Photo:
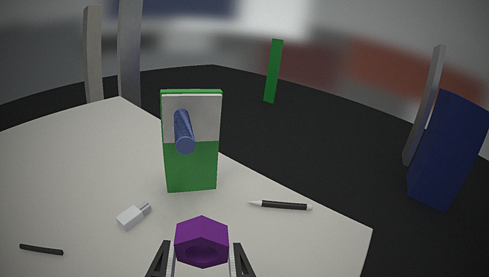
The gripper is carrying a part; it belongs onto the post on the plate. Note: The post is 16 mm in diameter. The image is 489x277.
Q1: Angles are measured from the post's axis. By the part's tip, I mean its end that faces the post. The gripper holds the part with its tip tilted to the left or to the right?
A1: The tip is tilted to the right.
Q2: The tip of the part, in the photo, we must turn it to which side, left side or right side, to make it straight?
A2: left
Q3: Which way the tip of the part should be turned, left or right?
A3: It should be turned to the left.
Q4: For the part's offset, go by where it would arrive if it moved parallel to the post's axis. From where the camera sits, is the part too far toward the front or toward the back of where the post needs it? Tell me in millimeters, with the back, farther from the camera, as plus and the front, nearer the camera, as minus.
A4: +13.8 mm
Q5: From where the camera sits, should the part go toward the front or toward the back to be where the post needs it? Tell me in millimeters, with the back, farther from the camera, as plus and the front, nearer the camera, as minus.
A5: -13.8 mm
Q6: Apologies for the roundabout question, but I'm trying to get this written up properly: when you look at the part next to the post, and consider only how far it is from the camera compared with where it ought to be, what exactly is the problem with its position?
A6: It's too far from the camera
